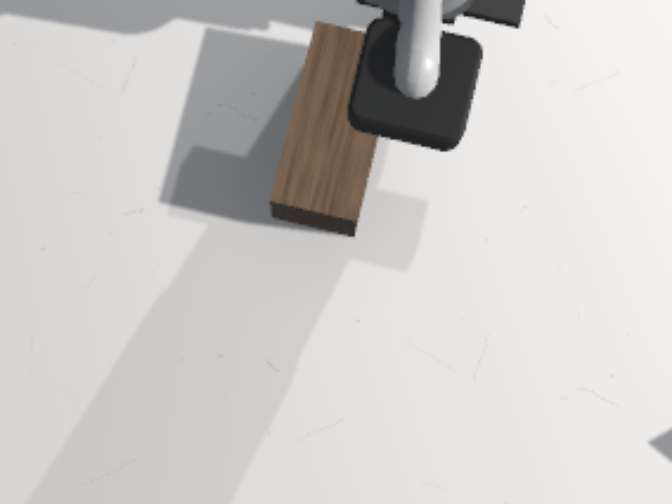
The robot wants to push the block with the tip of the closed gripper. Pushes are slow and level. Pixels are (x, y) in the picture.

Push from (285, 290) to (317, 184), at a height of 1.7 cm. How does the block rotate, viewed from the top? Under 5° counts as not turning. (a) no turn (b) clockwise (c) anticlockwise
a
